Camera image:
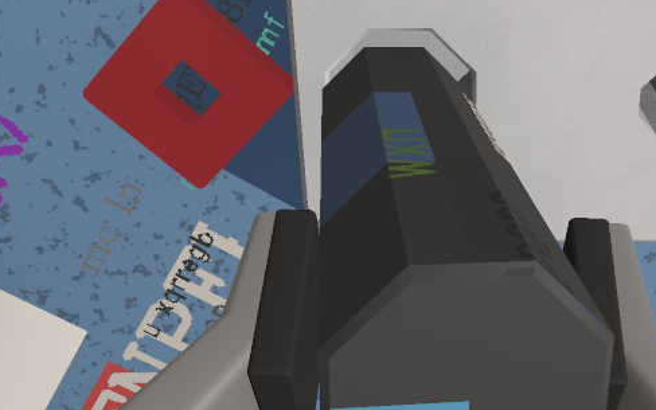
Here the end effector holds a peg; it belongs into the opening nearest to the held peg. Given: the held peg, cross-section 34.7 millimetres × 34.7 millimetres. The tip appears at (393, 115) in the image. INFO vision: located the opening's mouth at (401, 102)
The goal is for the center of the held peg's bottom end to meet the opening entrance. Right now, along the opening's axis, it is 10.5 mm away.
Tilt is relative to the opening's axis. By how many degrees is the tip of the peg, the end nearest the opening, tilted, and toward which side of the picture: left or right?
7° to the left
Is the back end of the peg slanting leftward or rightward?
It slants rightward.
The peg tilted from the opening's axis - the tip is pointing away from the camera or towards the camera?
Away
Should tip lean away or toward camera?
toward
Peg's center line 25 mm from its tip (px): (401, 146)
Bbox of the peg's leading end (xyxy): [327, 51, 458, 177]
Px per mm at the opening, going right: 3.9
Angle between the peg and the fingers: 31°
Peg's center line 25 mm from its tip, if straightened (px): (386, 153)
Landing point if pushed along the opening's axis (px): (396, 102)
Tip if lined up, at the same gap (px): (399, 116)
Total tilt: 9°
